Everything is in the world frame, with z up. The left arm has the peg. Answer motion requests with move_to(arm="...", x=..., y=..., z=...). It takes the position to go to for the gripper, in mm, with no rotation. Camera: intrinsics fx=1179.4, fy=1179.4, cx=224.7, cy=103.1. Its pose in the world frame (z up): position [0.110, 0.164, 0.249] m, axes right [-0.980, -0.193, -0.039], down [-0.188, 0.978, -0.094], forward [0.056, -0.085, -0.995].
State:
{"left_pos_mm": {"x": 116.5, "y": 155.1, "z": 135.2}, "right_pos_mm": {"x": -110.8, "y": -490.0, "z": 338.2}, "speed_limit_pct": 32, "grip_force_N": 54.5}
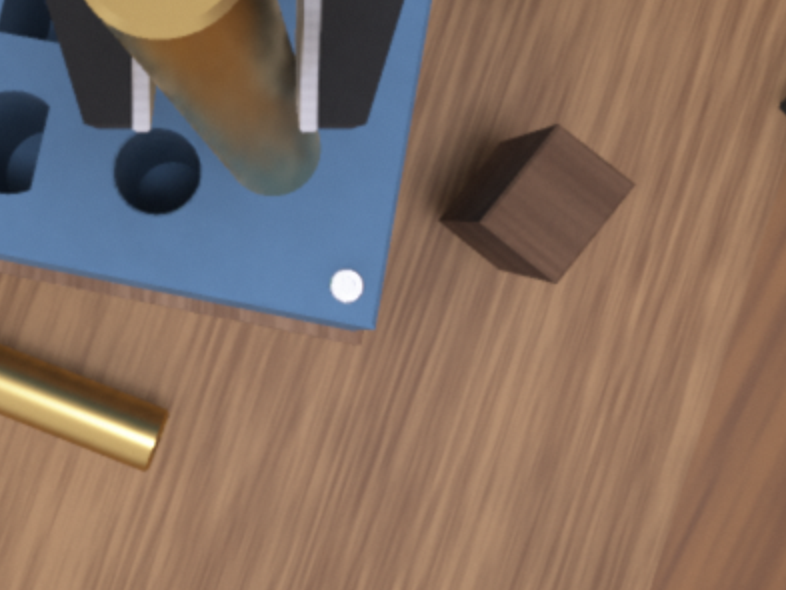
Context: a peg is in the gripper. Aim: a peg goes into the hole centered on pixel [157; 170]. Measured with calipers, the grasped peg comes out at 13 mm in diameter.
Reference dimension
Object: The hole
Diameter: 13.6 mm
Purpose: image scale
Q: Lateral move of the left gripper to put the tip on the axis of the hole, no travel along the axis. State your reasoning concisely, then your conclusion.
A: Now at {"x": 116.5, "y": 155.1, "z": 135.2}
Move by {"x": 17.2, "y": 3.1, "z": 0.3}
x: 116.5 + 17.2 = 133.7
y: 155.1 + 3.1 = 158.2
z: 135.2 + 0.3 = 135.5
Answer: move_to(arm="left", x=133.7, y=158.2, z=135.5)
